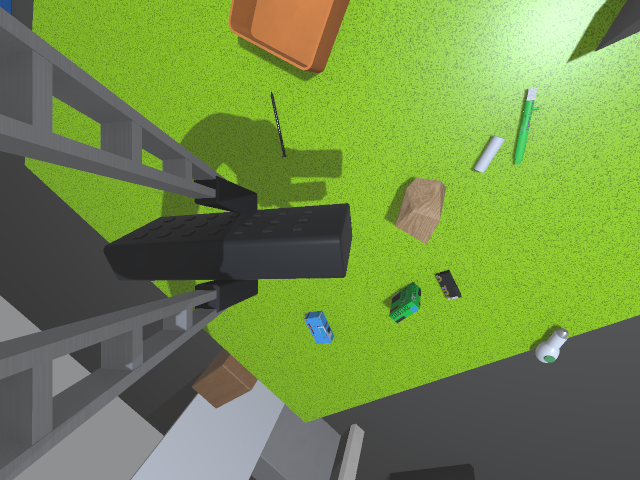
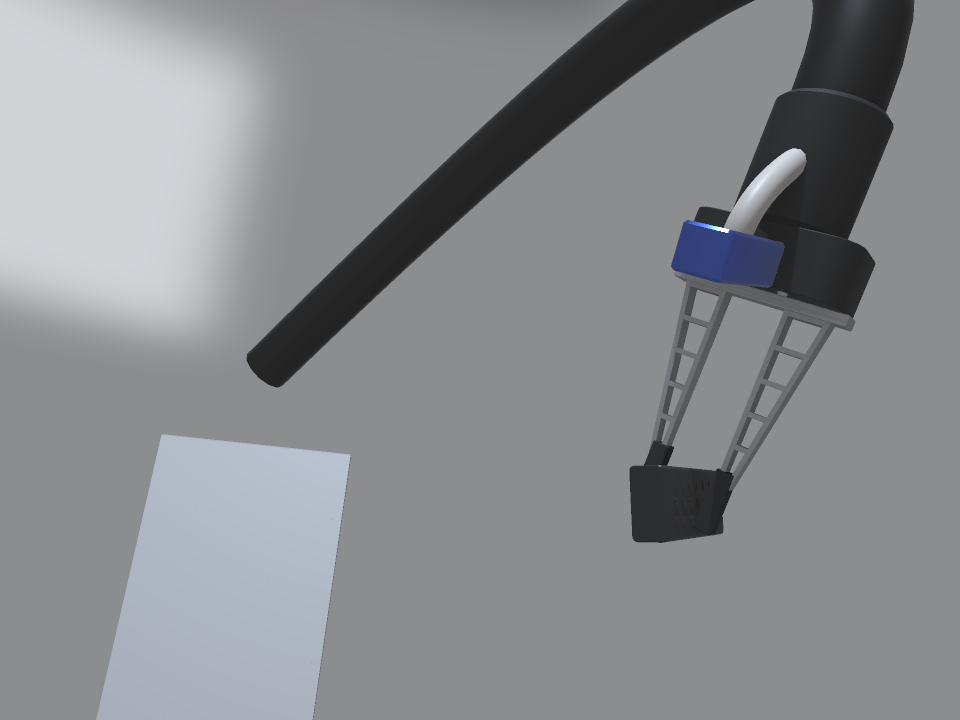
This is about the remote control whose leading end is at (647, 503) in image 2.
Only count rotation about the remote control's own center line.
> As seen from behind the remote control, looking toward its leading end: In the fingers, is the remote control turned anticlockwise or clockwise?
clockwise

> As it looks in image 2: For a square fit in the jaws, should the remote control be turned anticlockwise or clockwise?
clockwise

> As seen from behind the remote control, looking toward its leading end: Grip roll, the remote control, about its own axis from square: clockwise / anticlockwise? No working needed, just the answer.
clockwise

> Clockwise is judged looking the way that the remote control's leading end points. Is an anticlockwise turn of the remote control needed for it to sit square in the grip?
yes
